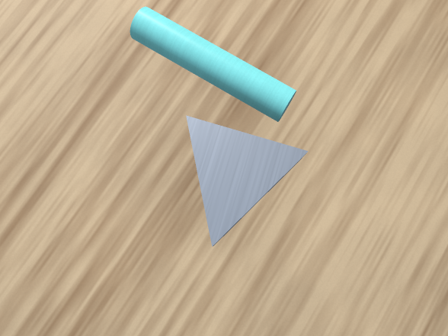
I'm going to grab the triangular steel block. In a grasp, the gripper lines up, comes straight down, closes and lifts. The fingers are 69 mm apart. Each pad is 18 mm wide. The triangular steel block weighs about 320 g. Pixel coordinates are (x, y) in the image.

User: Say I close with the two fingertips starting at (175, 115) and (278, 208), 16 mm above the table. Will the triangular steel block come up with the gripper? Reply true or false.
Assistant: true
